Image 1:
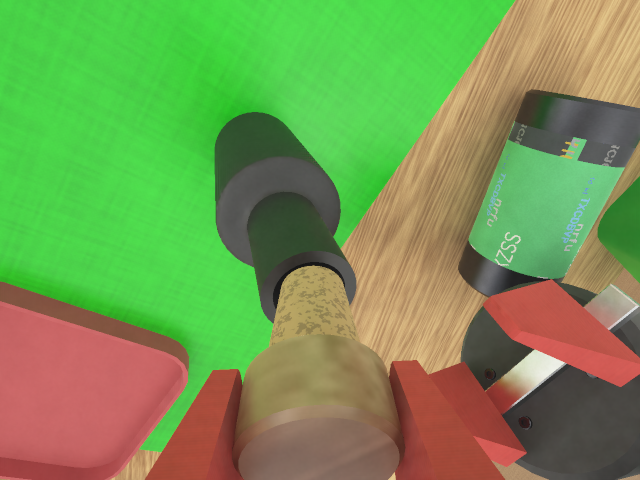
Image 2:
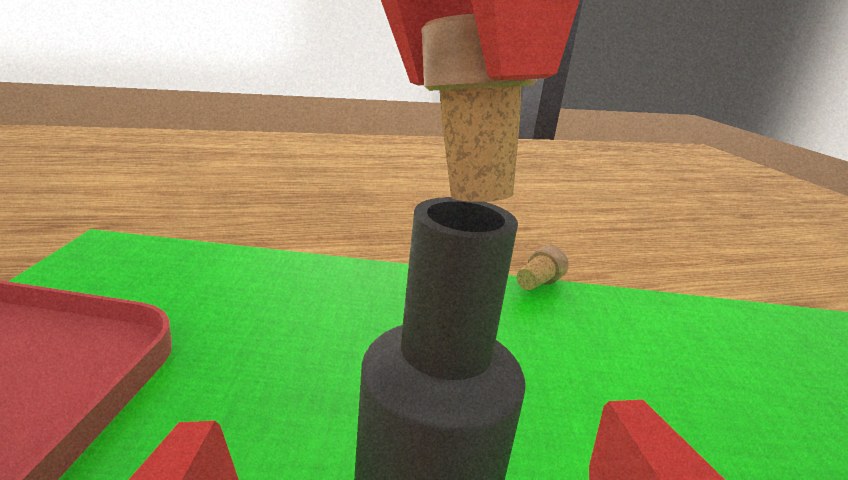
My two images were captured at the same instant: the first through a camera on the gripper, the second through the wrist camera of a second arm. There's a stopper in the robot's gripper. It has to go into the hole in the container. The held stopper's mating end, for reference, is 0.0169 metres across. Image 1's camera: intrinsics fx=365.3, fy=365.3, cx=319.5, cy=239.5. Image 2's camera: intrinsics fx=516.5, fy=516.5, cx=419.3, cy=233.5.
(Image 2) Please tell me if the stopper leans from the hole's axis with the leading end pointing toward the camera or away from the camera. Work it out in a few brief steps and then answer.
If it were straight, the stopper would be seen about 71° from end-on
It's seen about 79° from end-on
Its rear end leans 79 - 71 = 8° away from the camera, so its leading end points toward the camera
Answer: toward

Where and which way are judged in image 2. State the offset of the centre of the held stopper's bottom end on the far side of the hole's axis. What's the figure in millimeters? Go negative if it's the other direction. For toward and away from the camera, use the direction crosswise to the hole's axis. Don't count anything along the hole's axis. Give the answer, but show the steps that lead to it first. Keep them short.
Image 2: leading end at (481, 195), hole at (465, 215)
Image 1: leading end at (312, 291), hole at (309, 293)
Let g be the gap along the axis, d the offset away from image 2's camera, and s the offset to the right in image 2
s ≈ 2.8 mm
In image 2 it looks 5.1 mm out along the axis: 0.93 g + 0.37 d = 5.1
In image 1 it looks -0.2 mm out along the axis: 0.63 g - 0.64 d - 0.44 s = -0.2
Solving: g = 4.4 mm, d = 2.7 mm
Answer: 2.7
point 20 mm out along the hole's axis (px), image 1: (333, 356)
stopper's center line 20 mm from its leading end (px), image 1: (315, 365)
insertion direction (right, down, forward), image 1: [-0.25, -0.47, 0.85]
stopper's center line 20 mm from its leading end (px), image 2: (480, 103)
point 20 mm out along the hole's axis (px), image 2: (478, 127)
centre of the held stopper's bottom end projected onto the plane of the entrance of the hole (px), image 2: (479, 213)
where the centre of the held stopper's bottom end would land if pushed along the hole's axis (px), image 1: (308, 280)
